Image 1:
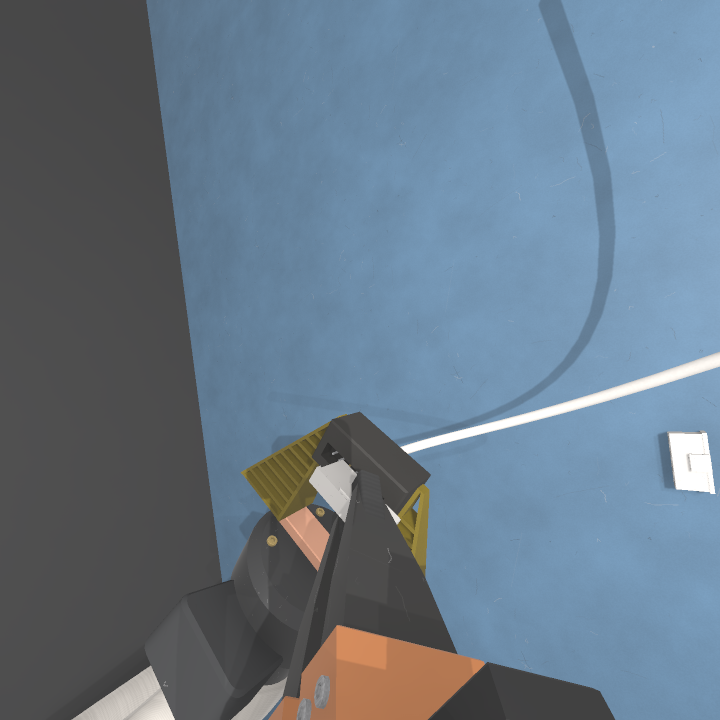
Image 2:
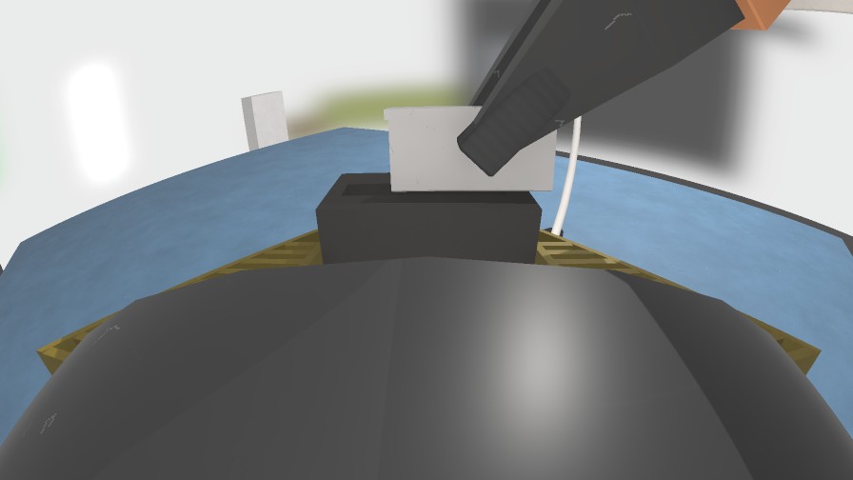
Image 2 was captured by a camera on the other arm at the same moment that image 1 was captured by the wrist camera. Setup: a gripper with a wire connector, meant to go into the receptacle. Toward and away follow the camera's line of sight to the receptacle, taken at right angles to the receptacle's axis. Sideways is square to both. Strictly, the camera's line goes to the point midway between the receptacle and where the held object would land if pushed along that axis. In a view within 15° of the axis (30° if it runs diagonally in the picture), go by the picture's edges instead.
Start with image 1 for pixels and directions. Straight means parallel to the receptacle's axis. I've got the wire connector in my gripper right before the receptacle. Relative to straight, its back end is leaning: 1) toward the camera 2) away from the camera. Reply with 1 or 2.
1

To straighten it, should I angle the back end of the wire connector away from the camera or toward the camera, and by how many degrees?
Away from the camera, 2.4 degrees

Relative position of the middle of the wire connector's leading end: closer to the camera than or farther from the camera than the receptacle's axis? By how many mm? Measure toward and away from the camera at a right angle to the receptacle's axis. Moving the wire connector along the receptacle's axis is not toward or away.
3.5 mm closer

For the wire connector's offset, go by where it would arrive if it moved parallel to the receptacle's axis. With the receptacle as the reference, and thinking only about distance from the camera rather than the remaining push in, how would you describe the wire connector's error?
Closer to the camera than the target

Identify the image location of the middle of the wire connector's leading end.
[366, 493]

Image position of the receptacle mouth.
[350, 475]

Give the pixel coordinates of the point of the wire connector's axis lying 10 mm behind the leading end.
[352, 501]

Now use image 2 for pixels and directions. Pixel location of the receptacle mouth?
[424, 188]

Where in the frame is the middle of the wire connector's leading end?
[471, 186]

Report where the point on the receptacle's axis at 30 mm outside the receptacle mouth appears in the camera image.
[423, 39]

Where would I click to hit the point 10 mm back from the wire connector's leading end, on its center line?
[472, 138]

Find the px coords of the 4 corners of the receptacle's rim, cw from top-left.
[348, 184], [500, 184], [507, 195], [340, 195]

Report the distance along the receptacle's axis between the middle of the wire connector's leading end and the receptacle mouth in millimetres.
0.6 mm

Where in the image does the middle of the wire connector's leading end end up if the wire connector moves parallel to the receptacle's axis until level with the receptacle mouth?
[471, 189]

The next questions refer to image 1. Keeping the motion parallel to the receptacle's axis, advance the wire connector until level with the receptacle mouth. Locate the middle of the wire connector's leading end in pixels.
[367, 493]
